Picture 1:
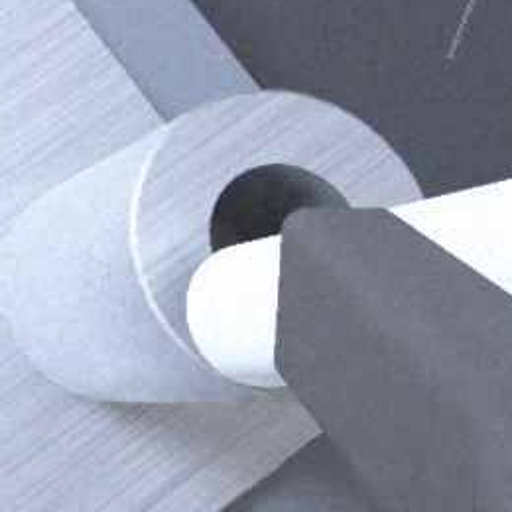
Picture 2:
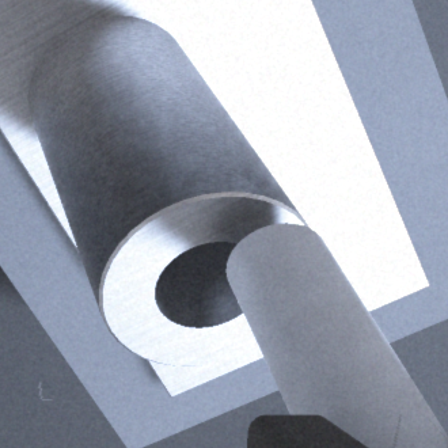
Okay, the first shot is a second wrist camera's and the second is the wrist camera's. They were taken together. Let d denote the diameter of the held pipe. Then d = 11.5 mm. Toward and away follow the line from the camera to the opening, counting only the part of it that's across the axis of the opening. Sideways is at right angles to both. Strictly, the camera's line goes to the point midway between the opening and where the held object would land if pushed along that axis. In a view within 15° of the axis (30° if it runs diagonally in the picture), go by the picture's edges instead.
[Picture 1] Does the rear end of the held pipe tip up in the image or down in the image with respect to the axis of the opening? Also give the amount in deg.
Down, 1 deg

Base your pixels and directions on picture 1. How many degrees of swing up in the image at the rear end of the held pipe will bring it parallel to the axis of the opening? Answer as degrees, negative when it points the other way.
1

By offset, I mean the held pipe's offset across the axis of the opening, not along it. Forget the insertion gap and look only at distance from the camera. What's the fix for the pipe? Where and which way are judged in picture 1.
Move it away from the camera.

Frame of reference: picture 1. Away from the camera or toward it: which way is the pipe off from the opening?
toward

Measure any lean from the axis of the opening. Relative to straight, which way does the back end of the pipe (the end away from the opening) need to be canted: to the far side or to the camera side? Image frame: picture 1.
Camera side

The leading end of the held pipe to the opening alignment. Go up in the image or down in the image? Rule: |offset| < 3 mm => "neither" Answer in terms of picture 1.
Up
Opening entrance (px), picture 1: (286, 240)
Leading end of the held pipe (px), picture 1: (254, 314)
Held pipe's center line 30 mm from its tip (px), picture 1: (452, 289)
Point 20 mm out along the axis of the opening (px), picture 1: (391, 212)
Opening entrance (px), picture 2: (209, 286)
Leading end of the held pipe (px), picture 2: (276, 263)
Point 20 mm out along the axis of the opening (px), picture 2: (266, 397)
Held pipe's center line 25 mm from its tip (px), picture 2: (358, 413)
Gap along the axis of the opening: 4 mm
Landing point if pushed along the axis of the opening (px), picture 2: (263, 242)
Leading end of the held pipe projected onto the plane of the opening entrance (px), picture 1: (235, 317)

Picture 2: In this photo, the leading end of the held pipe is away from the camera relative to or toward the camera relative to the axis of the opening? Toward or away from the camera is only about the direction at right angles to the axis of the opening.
Toward

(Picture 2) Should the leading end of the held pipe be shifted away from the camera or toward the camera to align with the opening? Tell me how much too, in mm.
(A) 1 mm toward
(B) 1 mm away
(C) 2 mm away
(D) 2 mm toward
C
